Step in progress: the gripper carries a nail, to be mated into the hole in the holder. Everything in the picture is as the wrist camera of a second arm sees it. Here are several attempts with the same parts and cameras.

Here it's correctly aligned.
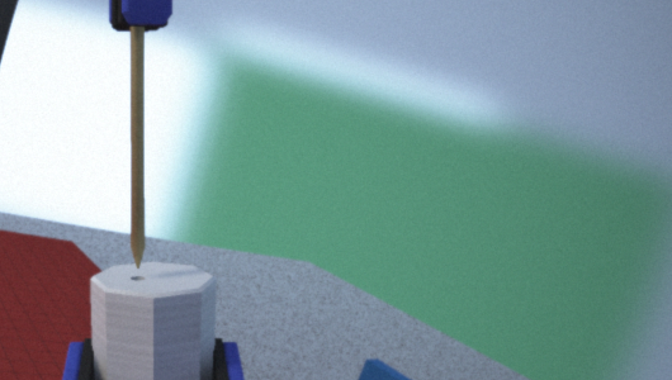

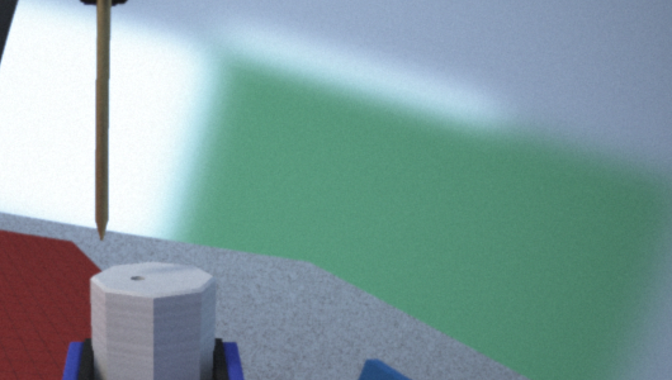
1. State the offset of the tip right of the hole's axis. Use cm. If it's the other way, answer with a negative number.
-0.72

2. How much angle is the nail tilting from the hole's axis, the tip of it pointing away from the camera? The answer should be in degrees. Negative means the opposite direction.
4

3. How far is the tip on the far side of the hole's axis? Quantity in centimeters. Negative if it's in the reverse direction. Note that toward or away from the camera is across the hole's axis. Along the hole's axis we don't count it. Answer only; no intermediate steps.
0.19
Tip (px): (101, 240)
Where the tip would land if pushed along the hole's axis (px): (102, 276)
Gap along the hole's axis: 0.74 cm

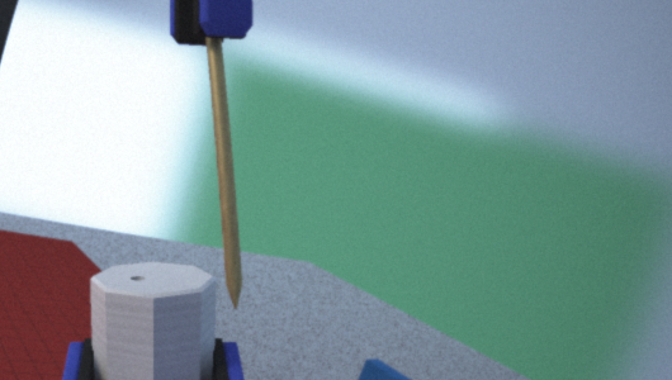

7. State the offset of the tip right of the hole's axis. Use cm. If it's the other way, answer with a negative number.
1.78

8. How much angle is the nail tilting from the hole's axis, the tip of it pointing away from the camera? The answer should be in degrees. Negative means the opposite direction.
-15

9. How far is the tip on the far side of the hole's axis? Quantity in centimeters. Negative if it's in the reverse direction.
-2.08
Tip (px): (235, 309)
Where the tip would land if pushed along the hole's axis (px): (235, 312)
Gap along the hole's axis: 0.06 cm

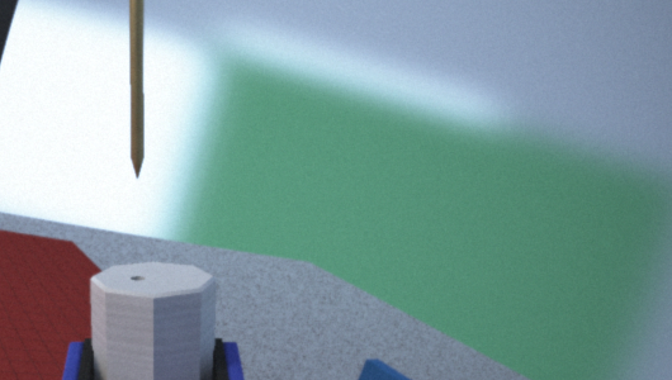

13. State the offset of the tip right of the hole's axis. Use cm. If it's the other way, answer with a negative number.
0.00

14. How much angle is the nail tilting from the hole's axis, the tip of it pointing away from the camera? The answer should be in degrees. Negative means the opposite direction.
-1

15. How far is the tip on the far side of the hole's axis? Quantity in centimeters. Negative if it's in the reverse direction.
-0.01
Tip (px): (137, 179)
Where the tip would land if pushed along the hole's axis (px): (137, 278)
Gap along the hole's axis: 2.00 cm

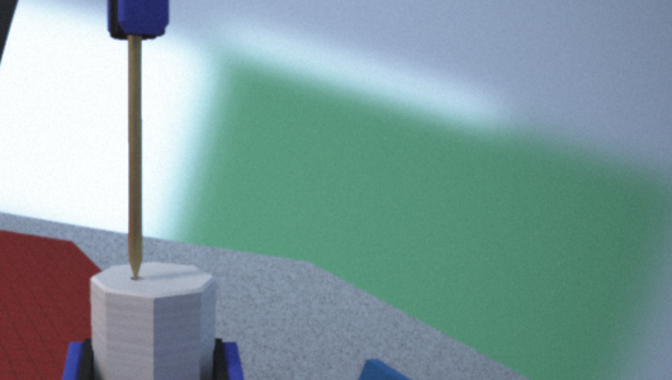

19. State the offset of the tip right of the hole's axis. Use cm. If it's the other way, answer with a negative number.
-0.05

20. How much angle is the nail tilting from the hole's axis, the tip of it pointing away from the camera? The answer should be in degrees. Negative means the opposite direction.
0

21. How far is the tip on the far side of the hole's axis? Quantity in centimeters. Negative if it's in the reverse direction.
-0.11
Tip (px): (135, 279)
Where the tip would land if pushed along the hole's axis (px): (135, 279)
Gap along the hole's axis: 0.02 cm
